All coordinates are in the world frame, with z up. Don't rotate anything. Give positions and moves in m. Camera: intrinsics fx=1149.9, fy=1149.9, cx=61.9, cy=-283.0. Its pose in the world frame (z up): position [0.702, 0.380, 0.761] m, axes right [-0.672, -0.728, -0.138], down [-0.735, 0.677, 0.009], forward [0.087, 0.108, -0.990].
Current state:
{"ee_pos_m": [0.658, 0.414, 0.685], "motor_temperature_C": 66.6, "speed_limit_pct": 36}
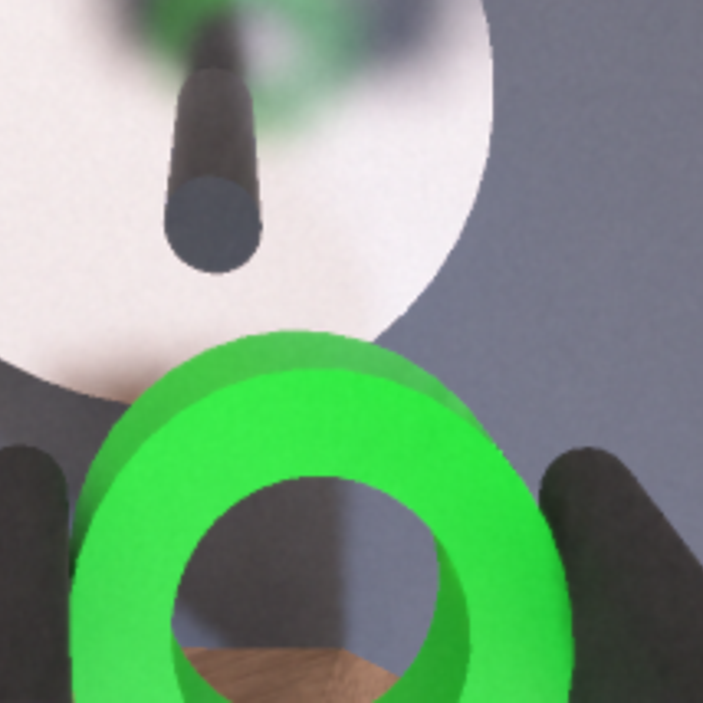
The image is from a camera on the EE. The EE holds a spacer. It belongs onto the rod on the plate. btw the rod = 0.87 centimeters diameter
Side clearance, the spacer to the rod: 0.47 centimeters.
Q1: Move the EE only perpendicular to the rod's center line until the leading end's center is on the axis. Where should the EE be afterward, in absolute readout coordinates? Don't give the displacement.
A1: [0.670, 0.411, 0.685]

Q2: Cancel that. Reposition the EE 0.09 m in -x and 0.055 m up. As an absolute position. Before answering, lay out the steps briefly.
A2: Now at [0.658, 0.414, 0.685]
Move by [-0.090, 0.000, 0.055]
x: 0.658 - 0.090 = 0.568
y: 0.414 + 0.000 = 0.414
z: 0.685 + 0.055 = 0.740
=> [0.568, 0.414, 0.740]
